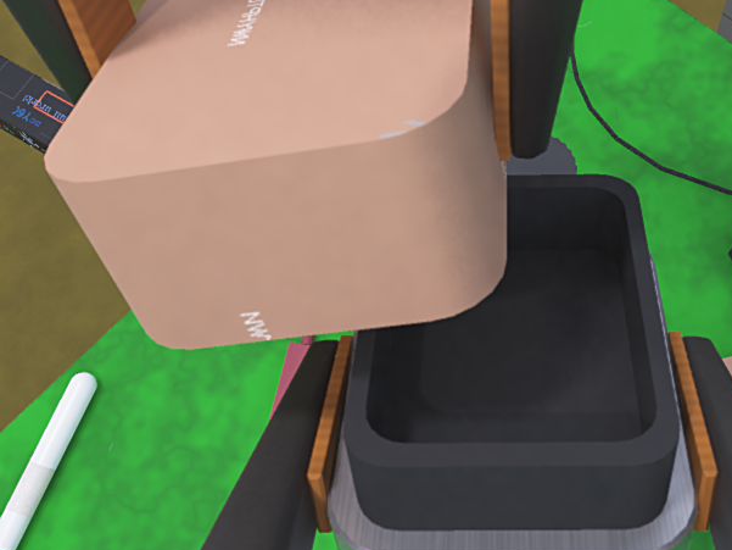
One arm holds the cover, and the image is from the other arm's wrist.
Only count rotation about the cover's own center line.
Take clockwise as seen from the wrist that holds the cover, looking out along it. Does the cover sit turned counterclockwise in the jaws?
yes
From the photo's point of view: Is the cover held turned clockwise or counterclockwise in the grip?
counterclockwise
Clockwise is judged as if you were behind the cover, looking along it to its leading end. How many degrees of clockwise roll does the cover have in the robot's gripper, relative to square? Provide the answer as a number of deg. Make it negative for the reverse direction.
-7
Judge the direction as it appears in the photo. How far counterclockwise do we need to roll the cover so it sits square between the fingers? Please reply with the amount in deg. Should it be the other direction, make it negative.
-7
